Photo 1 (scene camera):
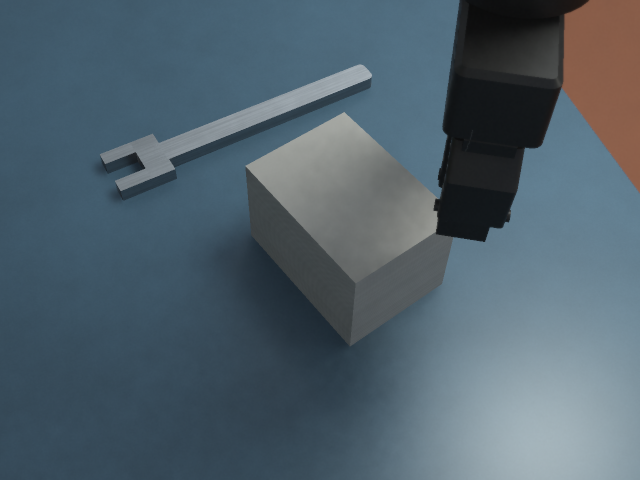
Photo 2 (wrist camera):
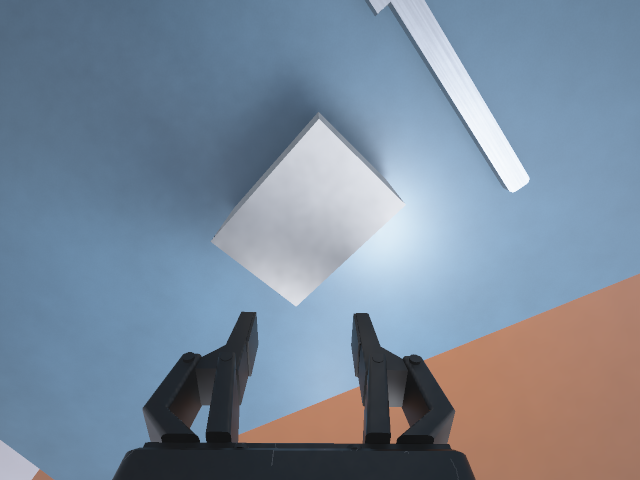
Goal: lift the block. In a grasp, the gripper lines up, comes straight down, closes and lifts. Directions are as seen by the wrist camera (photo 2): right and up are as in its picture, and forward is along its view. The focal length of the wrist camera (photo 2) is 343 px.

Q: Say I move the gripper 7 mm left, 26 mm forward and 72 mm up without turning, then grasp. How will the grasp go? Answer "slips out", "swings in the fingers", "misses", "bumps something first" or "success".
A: bumps something first

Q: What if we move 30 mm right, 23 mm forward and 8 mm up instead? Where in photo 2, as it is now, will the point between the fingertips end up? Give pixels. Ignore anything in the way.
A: [359, 304]

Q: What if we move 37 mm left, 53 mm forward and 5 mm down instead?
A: [253, 315]
